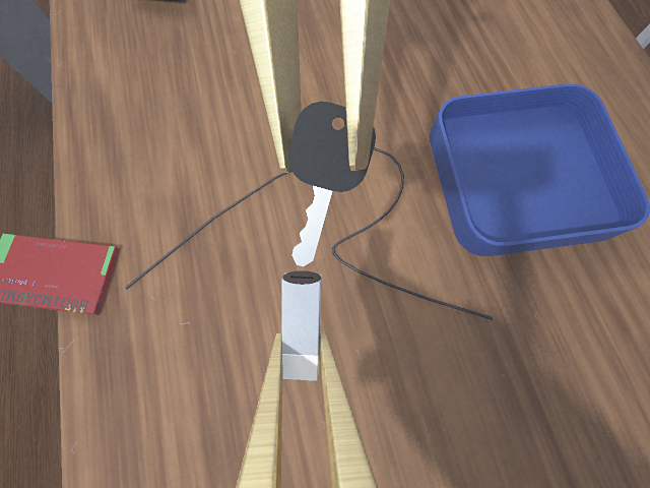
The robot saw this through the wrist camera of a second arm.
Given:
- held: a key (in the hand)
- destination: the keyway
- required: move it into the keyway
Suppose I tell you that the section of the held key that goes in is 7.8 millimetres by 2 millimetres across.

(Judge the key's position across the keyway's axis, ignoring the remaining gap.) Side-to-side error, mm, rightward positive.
-0.7 mm

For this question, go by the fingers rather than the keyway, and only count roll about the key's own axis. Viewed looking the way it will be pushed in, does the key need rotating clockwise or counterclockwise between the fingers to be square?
clockwise

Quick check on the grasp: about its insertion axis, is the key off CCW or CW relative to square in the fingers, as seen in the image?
CCW

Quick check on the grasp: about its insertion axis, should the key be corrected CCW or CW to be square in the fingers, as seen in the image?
CW

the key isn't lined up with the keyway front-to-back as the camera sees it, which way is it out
forward, toward the camera

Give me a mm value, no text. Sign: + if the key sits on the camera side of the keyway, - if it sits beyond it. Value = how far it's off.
1.7

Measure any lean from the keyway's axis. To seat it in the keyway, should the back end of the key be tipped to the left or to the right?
left

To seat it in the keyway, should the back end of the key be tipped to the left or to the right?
left

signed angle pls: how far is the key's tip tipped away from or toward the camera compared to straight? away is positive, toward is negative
+2°
